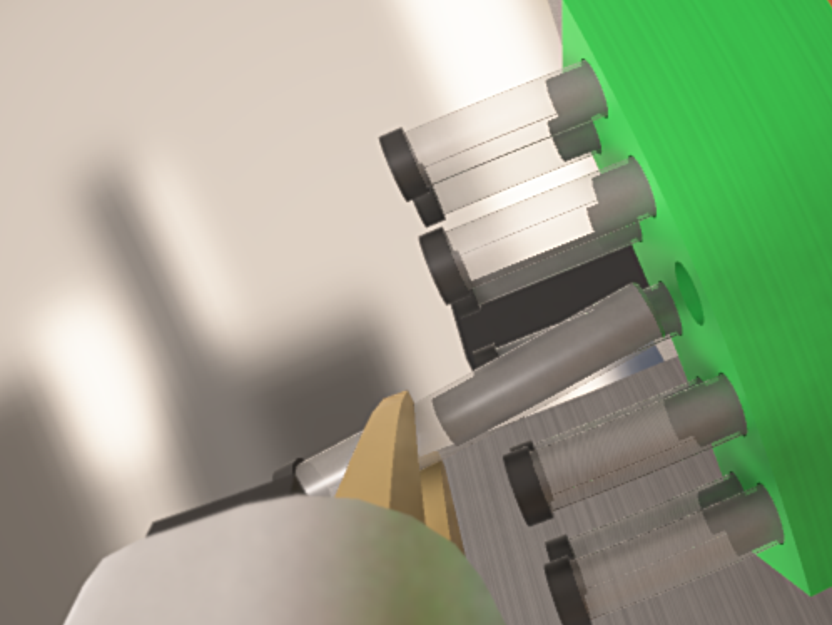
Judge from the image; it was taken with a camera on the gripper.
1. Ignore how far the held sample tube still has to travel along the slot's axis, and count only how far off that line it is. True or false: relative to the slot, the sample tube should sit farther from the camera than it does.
True

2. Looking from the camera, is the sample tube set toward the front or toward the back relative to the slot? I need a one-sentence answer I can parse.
It is set toward the front.

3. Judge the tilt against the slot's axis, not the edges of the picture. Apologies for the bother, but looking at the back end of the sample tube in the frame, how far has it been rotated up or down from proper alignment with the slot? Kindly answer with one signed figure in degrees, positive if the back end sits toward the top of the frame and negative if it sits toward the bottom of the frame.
-7°

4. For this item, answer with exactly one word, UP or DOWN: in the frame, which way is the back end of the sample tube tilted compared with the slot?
DOWN

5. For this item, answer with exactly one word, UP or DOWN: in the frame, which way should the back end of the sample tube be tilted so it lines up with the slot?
UP

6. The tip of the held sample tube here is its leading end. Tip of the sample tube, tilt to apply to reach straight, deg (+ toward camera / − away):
-3°
